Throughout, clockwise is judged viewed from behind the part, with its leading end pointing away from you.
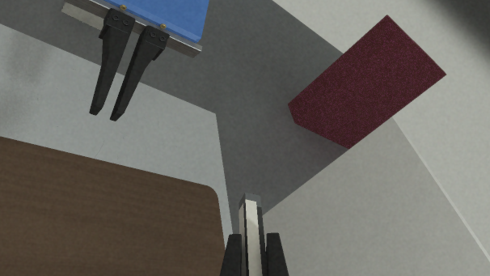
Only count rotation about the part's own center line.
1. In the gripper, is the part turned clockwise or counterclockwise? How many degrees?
23° clockwise
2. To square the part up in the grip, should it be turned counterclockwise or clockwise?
counterclockwise
